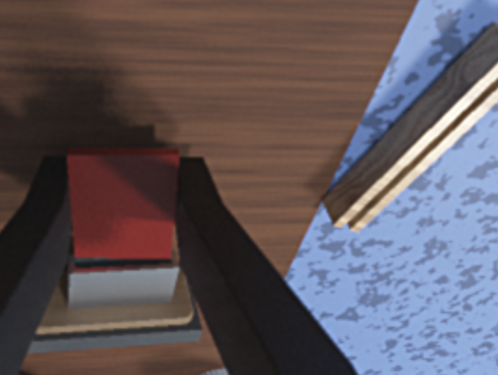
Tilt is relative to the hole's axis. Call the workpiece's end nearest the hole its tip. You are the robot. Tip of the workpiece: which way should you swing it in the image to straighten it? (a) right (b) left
b
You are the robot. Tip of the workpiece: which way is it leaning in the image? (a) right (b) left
a
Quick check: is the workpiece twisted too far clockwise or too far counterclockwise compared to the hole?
clockwise
